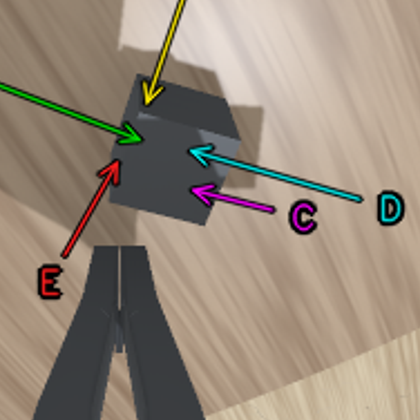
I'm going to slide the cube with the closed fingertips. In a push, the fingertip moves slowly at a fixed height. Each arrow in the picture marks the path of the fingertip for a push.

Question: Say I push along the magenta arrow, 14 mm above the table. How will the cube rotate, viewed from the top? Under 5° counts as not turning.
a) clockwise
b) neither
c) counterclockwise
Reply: a
